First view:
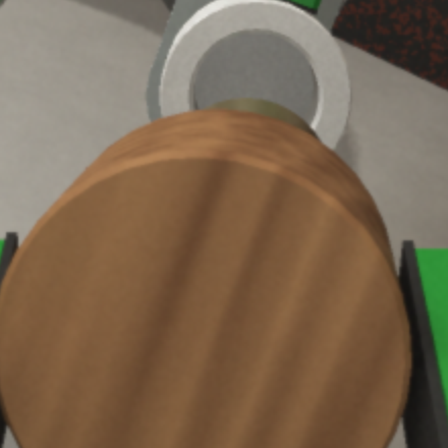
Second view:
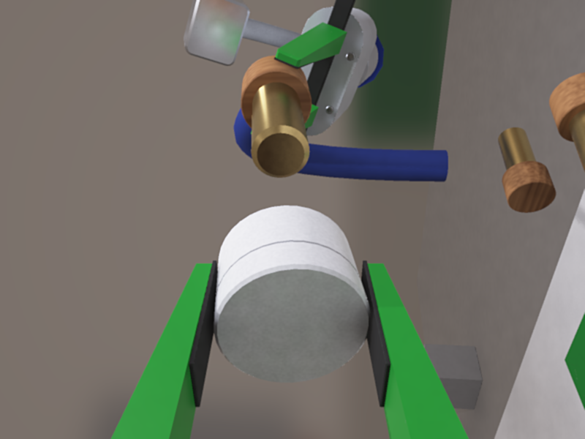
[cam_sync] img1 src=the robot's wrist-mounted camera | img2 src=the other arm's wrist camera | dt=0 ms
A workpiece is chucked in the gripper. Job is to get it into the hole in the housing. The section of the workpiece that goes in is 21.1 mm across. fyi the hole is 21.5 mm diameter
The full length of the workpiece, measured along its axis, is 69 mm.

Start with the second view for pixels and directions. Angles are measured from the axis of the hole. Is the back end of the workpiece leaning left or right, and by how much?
Right, 2°

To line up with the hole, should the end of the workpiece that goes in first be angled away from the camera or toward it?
toward

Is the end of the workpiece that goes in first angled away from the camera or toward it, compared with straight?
away

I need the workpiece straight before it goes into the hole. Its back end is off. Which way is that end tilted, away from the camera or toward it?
Toward the camera.

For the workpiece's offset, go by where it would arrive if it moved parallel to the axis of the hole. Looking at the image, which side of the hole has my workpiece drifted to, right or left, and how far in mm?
Right, 3.3 mm

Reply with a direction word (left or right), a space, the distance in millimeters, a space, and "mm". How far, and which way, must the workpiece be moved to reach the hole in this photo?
left 3.3 mm

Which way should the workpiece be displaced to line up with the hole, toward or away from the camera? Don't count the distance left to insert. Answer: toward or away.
away

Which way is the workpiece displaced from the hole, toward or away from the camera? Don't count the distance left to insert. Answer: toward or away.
toward

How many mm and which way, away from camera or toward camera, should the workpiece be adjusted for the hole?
1.6 mm away from the camera.
